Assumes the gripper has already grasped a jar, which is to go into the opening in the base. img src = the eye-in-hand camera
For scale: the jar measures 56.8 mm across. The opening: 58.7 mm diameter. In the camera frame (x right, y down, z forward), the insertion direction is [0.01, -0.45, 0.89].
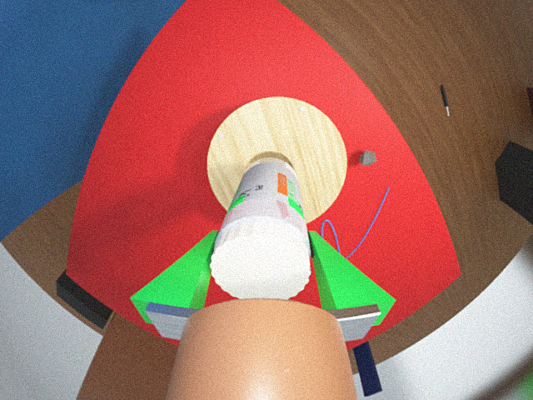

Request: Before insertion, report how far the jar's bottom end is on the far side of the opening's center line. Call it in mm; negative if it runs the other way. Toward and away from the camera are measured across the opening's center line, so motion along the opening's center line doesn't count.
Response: -5.8
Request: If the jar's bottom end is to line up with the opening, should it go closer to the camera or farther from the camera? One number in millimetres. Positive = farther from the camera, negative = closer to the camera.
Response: +5.8
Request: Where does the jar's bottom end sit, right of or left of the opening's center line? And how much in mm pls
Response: Right, 0.4 mm
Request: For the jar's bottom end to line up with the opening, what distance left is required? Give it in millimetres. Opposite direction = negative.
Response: +0.4
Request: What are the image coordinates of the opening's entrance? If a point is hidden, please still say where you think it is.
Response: (269, 176)
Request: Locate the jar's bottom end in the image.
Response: (270, 184)
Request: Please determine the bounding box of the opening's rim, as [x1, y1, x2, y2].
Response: [244, 152, 293, 198]
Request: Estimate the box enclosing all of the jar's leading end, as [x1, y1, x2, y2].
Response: [244, 159, 295, 206]
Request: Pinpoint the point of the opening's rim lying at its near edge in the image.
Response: (267, 152)
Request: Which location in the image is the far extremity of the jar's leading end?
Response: (271, 206)
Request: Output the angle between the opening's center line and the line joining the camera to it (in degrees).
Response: 20 degrees
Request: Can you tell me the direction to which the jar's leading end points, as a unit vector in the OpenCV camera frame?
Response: [0.08, -0.46, 0.88]
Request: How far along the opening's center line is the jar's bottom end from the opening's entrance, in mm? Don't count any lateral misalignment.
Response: Hard to tell from this far: roughly 21 to 48 mm. A closer look would help.
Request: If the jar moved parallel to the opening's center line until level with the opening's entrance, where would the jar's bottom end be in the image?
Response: (269, 171)
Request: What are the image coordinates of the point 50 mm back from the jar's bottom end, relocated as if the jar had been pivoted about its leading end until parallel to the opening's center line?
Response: (271, 207)
